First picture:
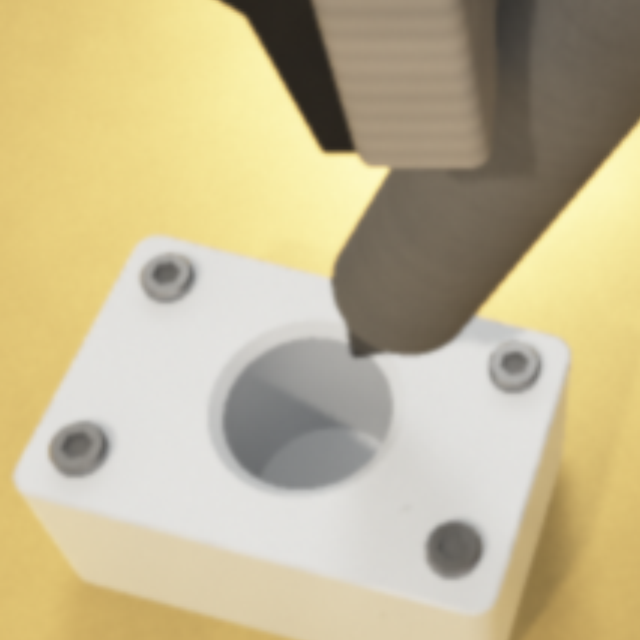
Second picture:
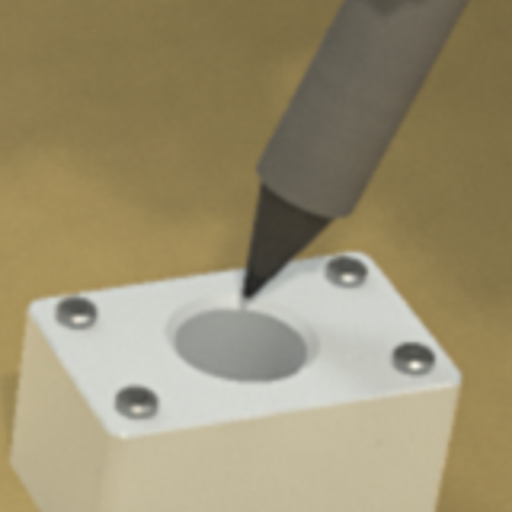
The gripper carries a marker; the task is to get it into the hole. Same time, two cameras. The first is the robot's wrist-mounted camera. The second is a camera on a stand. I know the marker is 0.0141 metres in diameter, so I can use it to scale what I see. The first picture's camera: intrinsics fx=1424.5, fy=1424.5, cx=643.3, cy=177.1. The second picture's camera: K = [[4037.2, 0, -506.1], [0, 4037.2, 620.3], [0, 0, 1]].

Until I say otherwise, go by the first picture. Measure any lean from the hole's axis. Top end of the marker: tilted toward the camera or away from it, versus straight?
Toward
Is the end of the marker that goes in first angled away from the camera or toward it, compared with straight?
away
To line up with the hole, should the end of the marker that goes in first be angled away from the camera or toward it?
toward
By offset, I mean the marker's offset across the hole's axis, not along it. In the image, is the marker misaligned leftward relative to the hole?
No
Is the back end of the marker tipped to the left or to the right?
right
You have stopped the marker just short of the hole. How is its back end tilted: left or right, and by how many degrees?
Right, 18°
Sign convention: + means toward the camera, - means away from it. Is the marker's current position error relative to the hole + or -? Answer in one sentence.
The error is -.
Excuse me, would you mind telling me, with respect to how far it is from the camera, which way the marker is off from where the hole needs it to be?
Too far from the camera
